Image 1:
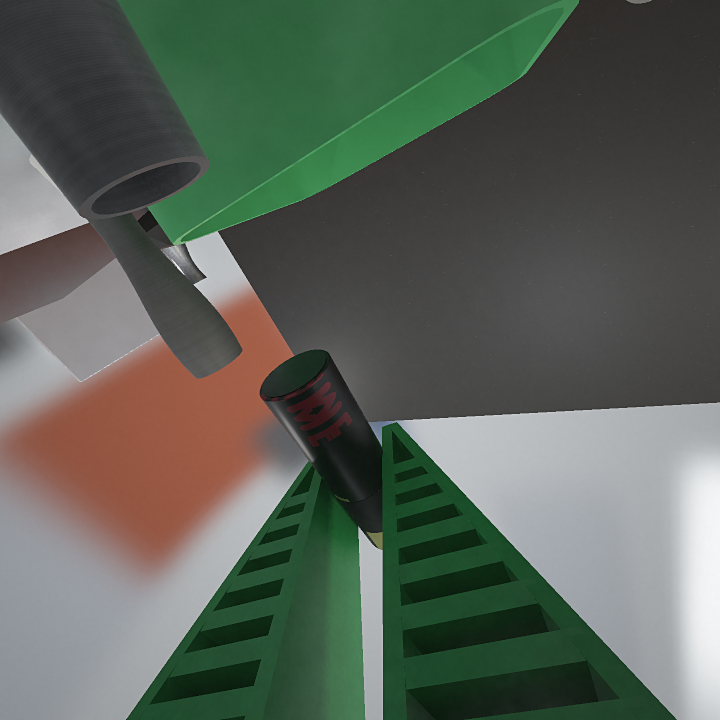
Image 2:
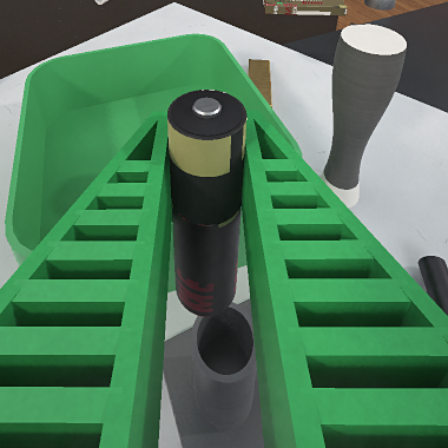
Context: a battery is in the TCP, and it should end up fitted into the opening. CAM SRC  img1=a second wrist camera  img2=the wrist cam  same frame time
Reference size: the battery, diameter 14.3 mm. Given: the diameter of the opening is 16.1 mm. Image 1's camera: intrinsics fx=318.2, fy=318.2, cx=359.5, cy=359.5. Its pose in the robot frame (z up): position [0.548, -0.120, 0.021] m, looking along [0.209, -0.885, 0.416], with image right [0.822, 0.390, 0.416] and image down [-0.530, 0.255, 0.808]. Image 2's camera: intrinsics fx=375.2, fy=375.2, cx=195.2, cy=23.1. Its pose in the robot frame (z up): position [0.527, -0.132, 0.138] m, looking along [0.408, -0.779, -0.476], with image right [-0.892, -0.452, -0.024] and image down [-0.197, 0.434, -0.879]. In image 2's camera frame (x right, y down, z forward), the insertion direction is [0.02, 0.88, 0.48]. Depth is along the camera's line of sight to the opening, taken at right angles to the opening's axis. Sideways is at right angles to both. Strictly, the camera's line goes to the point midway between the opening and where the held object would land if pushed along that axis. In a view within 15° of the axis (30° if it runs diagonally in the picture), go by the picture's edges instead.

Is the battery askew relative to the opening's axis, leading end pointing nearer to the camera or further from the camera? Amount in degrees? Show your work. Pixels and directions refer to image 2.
Leading end at [205, 283]
50 mm back along its center line: [206, 110]
If it were straight, that would be at [202, 123]
The difference has a component of 13.4 px further from the camera
At about 3.96 px/mm, that's 13.4 / 3.96 = 3.4 mm
Its rear end leans asin(3.4 / 50) = 4° that way, so its leading end points nearer to the camera
Answer: 4 deg nearer
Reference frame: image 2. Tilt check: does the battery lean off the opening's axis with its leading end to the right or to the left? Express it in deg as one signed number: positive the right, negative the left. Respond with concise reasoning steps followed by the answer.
Leading end at [205, 283]
50 mm back along its center line: [206, 110]
If it were straight, that would be at [202, 123]
The difference has a component of 3.7 px to the right
At about 5.69 px/mm, that's 3.7 / 5.69 = 0.7 mm
Its rear end leans asin(0.7 / 50) = 1° that way, so its leading end points to the left
Answer: -1
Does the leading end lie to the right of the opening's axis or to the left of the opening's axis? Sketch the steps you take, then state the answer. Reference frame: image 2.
Leading end at [205, 283], opening at [224, 338]
Gap along the axis ≈ 34.1 mm
Pushed straight in, it lands at [207, 350]
Its miss has a component of 17.7 px to the left
Scale that way ≈ 3.56 px/mm
Offset = 17.7 / 3.56 = 5.0 mm
Answer: Left
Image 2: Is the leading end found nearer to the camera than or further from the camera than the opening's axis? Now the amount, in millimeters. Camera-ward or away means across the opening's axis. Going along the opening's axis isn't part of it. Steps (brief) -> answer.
Image 2: leading end at [205, 283], opening at [224, 338]
Image 1: leading end at [293, 371], opening at [149, 189]
Let g be the gap along the axis, d the offset away from image 2's camera, and s the offset to the right in image 2
s ≈ -5.0 mm
In image 2 it looks 9.5 mm out along the axis: 0.37 g + 0.93 d + 0.04 s = 9.5
In image 1 it looks 32.1 mm out along the axis: 0.97 g + 0.2 d + 0.1 s = 32.1
Solving: g = 34.3 mm, d = -3.2 mm
Answer: 3.2 mm nearer
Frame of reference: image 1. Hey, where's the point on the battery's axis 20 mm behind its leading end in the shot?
[341, 444]
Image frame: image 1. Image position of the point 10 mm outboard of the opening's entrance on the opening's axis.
[193, 254]
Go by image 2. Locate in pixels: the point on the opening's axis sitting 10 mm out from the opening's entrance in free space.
[225, 320]
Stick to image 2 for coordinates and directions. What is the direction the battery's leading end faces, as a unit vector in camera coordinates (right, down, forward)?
[0.01, 0.91, 0.42]
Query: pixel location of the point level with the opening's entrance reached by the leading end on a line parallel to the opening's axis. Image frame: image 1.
[166, 171]
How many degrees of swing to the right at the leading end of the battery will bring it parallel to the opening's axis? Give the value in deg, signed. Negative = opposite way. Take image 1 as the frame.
+1
